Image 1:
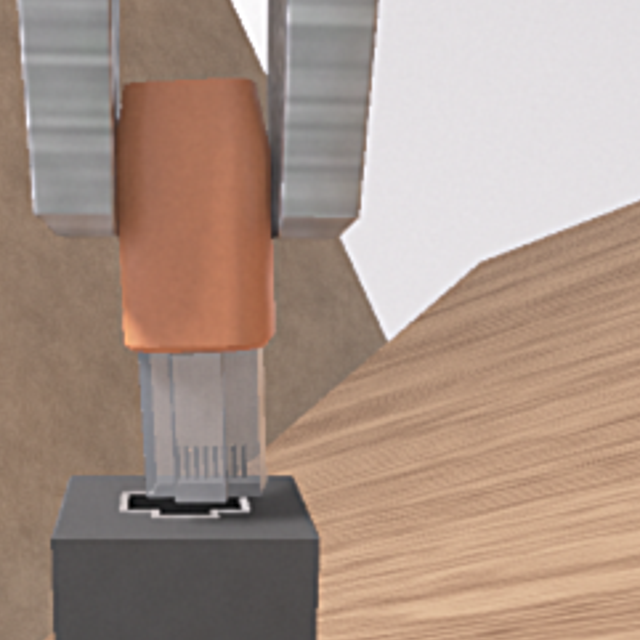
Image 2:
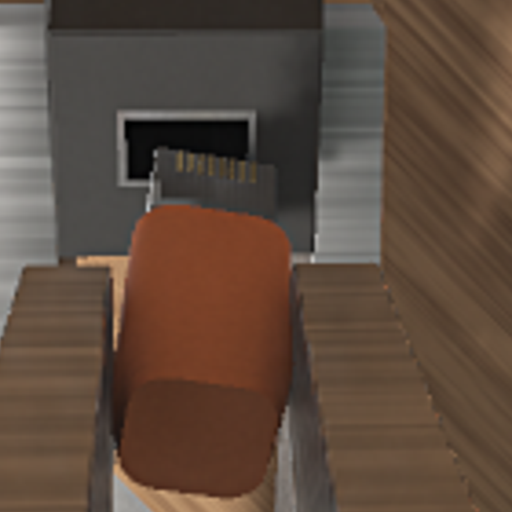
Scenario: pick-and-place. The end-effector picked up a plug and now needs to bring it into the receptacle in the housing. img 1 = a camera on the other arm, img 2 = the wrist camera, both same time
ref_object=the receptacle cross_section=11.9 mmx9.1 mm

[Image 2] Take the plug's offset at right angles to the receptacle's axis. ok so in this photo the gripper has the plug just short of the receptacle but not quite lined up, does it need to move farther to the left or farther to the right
farther to the left
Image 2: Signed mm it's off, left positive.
-2.3 mm
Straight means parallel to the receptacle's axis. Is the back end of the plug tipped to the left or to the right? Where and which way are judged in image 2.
left
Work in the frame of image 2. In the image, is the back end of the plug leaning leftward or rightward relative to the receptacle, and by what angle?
Leftward, 3°
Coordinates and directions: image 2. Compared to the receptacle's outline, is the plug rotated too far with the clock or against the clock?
with
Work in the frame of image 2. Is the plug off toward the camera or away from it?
away
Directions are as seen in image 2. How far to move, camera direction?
2.9 mm toward the camera.
